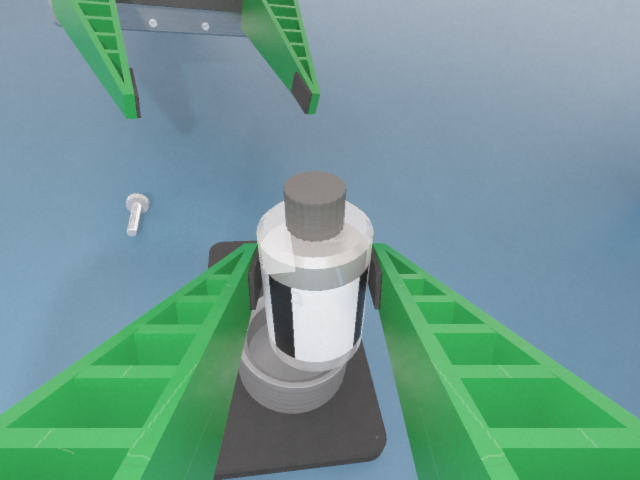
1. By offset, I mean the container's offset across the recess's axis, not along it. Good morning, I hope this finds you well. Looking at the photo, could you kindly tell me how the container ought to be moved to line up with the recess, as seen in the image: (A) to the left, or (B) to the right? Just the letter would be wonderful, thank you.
A
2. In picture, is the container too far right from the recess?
Yes
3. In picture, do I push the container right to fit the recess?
No
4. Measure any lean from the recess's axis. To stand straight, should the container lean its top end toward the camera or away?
toward
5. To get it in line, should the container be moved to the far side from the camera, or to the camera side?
To the far side from the camera, 1.6 mm.
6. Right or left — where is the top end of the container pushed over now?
It is pushed over to the left.
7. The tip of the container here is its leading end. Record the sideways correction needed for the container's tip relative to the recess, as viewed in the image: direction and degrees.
Left, 5°
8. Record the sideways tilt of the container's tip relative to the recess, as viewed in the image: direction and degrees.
Right, 5°
